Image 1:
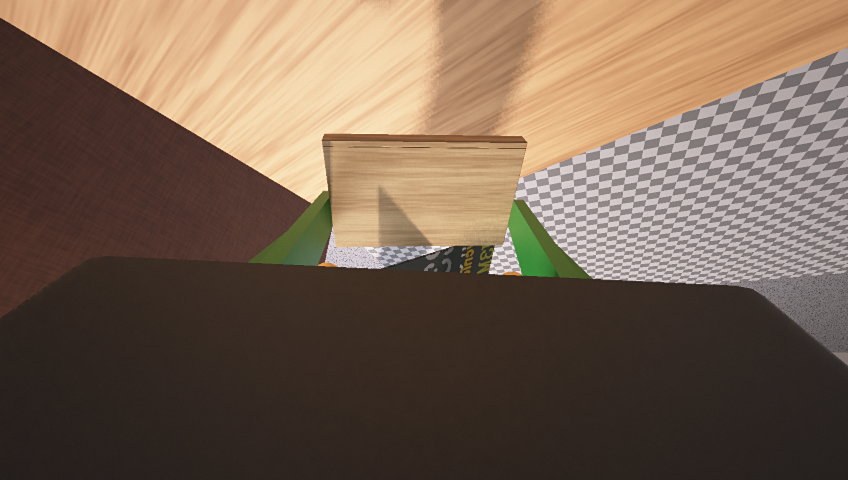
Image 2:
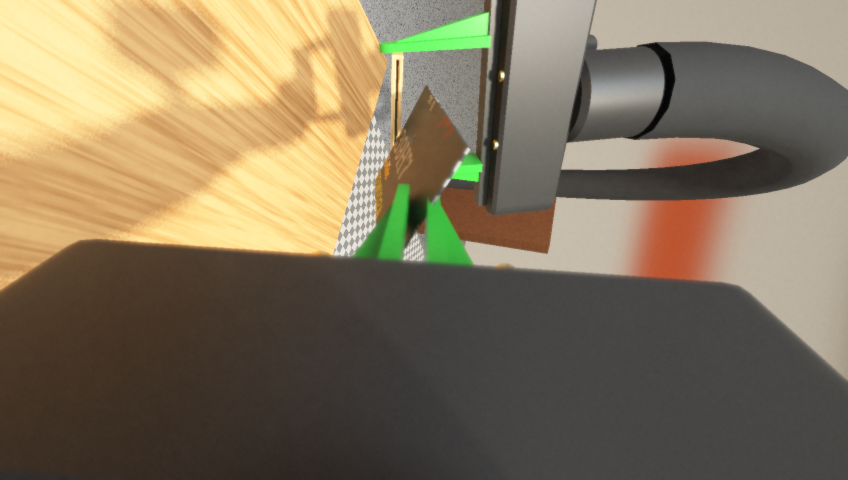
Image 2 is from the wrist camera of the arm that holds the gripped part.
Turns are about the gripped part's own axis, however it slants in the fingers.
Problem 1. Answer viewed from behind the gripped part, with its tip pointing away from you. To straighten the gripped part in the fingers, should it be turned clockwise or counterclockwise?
counterclockwise
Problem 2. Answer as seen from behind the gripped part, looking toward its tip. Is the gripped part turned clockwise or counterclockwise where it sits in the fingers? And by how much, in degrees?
clockwise, 26°
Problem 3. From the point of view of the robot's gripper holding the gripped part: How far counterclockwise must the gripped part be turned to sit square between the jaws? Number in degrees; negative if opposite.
+26
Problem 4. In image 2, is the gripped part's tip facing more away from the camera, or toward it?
away
